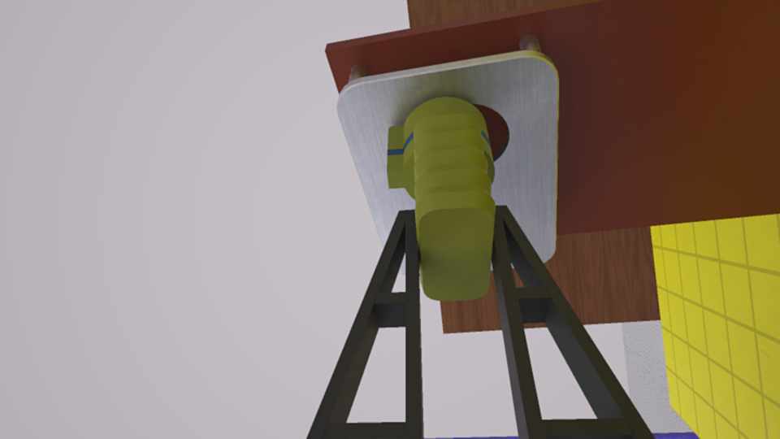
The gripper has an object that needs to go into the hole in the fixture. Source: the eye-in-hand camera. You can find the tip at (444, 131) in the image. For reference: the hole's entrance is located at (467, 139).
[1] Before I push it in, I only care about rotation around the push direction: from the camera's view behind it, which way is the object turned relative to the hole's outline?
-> Clockwise
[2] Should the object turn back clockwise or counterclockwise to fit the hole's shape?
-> counterclockwise
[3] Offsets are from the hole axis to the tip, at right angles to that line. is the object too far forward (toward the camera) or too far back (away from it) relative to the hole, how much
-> too far forward, 3.8 mm
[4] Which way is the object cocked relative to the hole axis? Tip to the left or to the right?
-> left
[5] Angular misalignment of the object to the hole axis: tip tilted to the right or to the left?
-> left
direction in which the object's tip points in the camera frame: [0.02, -0.71, 0.71]
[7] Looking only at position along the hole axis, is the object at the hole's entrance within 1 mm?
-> yes
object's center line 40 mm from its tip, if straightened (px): (446, 236)
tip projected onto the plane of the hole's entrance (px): (444, 130)
